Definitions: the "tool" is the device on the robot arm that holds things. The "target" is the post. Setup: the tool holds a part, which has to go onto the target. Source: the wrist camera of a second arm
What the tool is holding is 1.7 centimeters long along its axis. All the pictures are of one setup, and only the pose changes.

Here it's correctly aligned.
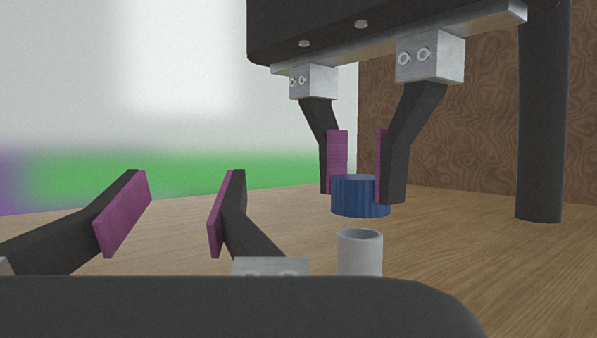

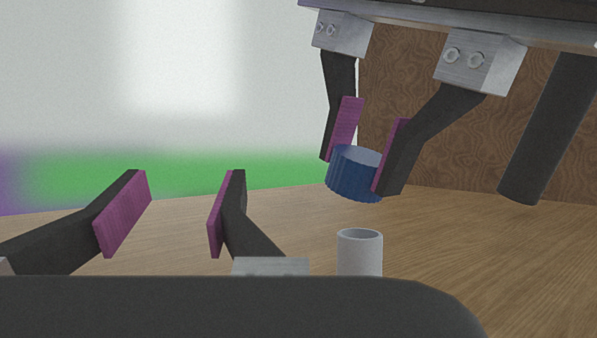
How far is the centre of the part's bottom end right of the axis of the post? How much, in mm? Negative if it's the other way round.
-3.5

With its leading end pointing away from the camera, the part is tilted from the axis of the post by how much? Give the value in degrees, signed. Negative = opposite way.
14

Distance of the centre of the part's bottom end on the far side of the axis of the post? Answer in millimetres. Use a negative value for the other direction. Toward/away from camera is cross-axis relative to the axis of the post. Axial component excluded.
-2.8
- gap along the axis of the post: 22.1 mm

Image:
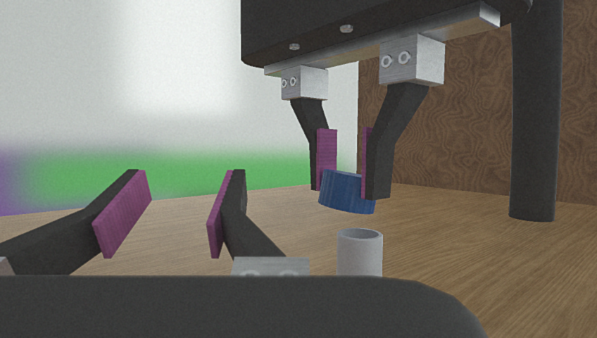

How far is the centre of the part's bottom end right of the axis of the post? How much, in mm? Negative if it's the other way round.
-7.2

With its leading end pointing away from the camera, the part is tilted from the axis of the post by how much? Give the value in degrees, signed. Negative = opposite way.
-3

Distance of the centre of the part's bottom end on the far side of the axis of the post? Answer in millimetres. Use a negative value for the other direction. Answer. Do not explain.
6.8
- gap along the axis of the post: 11.2 mm

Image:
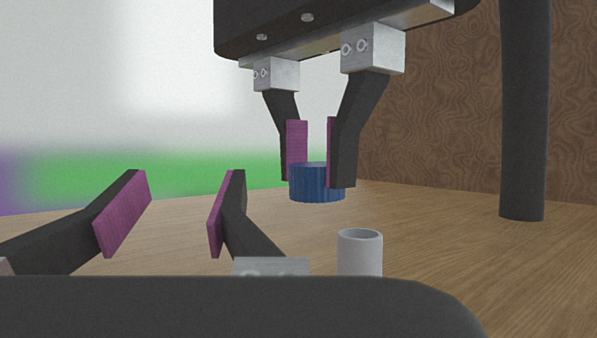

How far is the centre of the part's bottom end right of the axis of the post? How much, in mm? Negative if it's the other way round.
-21.2

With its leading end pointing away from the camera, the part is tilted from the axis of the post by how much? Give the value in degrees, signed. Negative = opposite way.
2

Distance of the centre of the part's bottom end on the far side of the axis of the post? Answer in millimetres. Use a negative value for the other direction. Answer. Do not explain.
6.6
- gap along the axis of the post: 16.0 mm

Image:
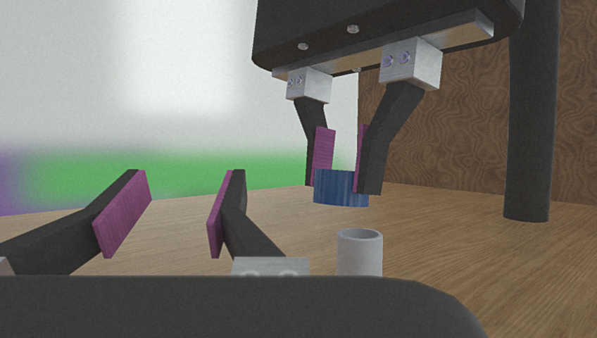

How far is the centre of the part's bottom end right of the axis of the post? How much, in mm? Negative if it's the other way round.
-9.8

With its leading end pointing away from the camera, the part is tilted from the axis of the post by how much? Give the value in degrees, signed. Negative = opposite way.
-7

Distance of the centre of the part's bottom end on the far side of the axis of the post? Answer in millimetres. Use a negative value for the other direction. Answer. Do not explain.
9.4
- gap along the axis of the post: 12.2 mm

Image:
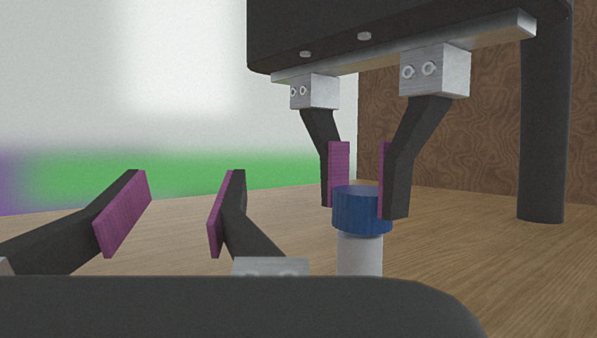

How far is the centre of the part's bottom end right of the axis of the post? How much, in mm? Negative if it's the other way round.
0.8

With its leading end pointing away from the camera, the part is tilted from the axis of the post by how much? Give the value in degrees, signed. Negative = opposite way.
2

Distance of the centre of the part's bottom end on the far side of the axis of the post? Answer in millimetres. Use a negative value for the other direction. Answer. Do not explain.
-3.5
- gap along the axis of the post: 4.8 mm

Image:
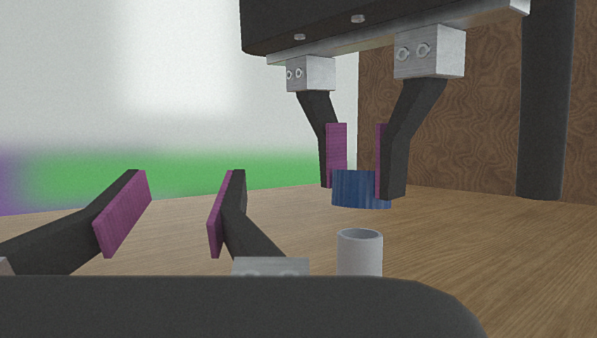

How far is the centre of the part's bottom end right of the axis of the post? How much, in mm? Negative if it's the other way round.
0.2

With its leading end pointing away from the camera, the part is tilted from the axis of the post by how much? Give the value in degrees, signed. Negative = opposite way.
-6

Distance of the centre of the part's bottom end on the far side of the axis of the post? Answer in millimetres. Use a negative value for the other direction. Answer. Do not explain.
0.2
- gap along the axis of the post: 13.4 mm

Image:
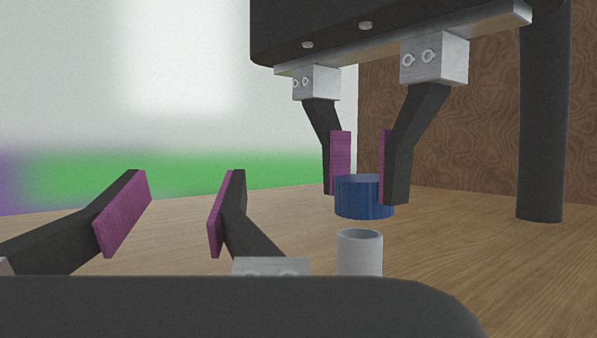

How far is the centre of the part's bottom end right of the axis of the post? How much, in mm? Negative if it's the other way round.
1.8

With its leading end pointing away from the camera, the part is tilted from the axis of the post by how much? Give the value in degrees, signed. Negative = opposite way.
3

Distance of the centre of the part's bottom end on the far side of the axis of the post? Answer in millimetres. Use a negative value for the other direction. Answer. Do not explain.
1.0
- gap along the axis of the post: 10.1 mm
